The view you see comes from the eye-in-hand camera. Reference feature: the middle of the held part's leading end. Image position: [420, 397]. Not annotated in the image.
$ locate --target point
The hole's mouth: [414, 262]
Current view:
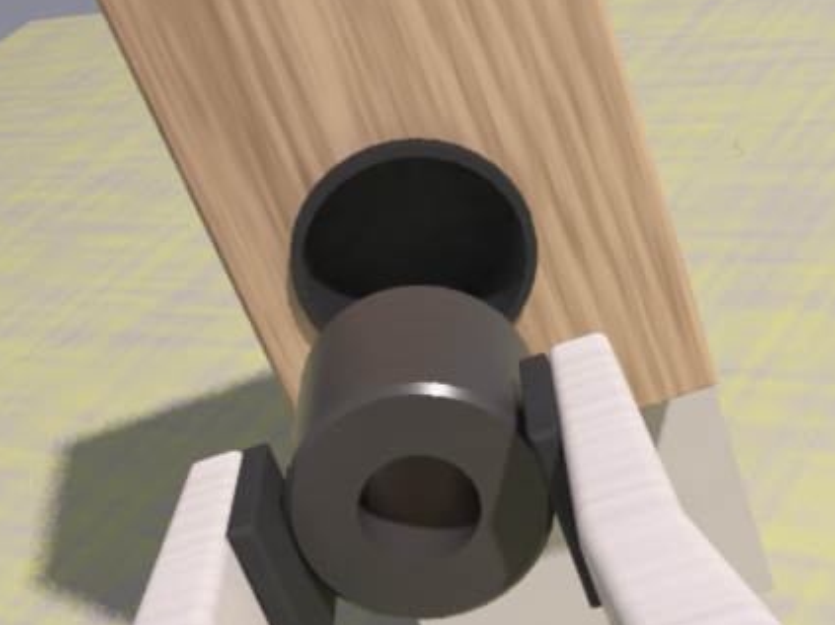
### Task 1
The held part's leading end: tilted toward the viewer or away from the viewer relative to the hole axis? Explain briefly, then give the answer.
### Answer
If it were straight, the held part would be seen about 31° from end-on
It's seen about 26° from end-on
Its back end leans 31 - 26 = 5° toward the viewer, so its leading end points away from the viewer
Answer: away

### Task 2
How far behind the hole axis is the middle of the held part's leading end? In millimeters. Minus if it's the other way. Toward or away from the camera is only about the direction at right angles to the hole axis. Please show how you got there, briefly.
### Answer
Leading end at [420, 397], hole at [414, 262]
Gap along the axis ≈ 39.8 mm
Pushed straight in, it lands at [395, 214]
Its miss has a component of 50.8 px toward the viewer
Scale that way ≈ 8.18 px/mm
Offset = 50.8 / 8.18 = 6.2 mm
Answer: -6.2

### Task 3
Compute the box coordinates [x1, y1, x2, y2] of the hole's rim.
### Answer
[301, 156, 526, 360]

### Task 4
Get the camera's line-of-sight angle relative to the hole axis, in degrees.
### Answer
26

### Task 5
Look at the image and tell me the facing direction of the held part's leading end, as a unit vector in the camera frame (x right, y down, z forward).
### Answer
[0.00, -0.47, 0.88]

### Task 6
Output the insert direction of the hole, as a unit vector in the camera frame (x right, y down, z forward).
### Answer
[-0.07, -0.54, 0.84]

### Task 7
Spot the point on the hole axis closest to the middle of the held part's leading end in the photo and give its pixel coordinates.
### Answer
[442, 452]
